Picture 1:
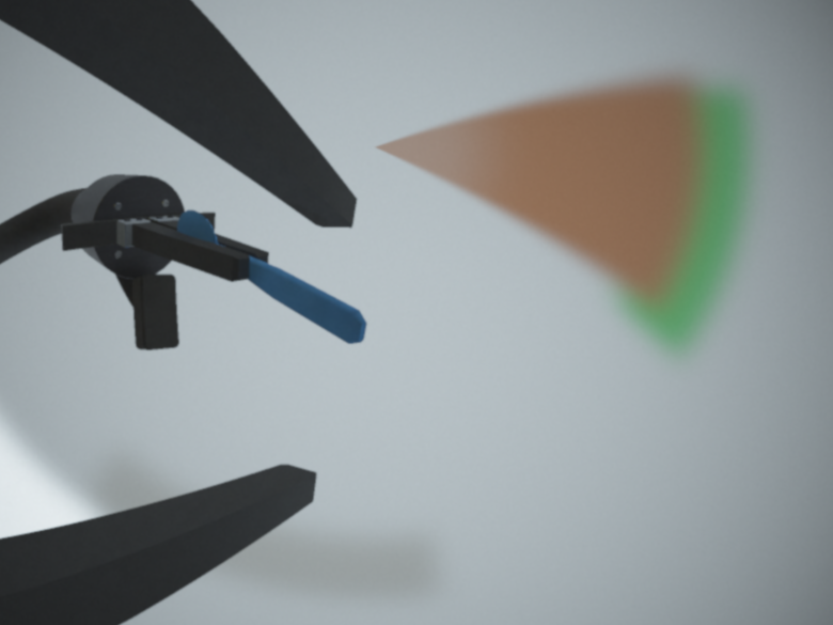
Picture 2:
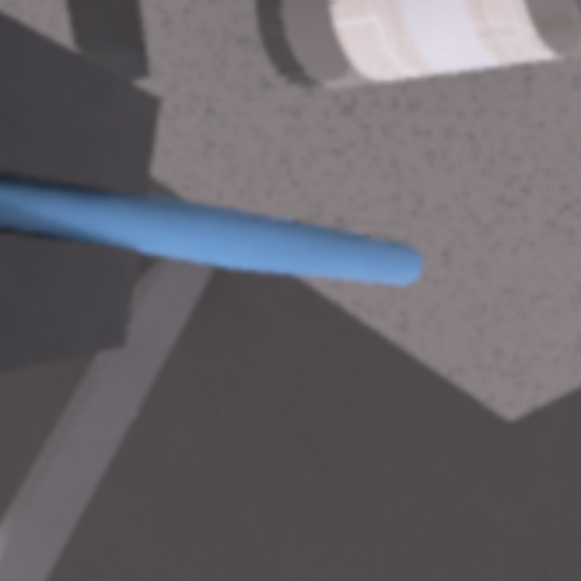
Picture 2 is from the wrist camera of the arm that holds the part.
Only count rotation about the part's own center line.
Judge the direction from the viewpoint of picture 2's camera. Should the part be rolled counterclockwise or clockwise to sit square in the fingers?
Counterclockwise
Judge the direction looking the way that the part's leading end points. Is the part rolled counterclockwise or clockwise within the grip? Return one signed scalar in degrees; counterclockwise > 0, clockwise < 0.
-4.8
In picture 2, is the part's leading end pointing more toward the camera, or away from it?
Away
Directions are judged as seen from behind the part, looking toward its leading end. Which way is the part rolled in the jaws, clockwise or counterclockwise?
Clockwise
